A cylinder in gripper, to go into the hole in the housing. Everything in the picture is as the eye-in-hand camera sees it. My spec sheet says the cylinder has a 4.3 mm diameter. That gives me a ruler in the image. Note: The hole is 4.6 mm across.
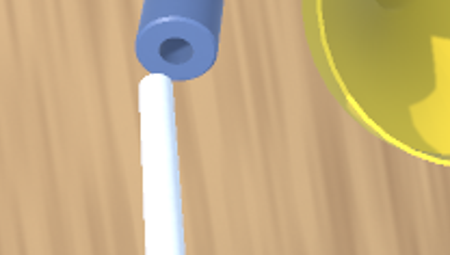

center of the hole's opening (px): x=176, y=51
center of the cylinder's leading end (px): x=155, y=85
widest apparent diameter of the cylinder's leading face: 34 px
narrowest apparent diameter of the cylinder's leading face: 26 px
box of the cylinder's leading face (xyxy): [139, 72, 172, 98]
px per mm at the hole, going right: 7.6
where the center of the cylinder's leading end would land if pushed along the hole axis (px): x=159, y=63
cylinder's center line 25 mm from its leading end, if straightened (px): x=130, y=230

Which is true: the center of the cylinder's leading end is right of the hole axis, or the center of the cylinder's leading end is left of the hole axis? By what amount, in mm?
left, 2 mm

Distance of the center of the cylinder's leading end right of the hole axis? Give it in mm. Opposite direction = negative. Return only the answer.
-2

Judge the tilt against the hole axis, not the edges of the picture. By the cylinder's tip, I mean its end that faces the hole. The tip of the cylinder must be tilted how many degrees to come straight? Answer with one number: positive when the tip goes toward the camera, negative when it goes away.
+3°

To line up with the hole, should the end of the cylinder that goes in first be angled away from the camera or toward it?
toward

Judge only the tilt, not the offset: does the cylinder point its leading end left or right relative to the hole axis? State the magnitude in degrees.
left, 9°

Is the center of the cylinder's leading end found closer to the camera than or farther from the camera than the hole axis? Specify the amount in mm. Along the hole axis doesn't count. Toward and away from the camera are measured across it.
farther, 2 mm

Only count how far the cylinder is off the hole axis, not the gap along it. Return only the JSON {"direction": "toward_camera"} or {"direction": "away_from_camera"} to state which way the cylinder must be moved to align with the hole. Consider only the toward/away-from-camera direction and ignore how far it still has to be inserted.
{"direction": "toward_camera"}
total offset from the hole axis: 3 mm
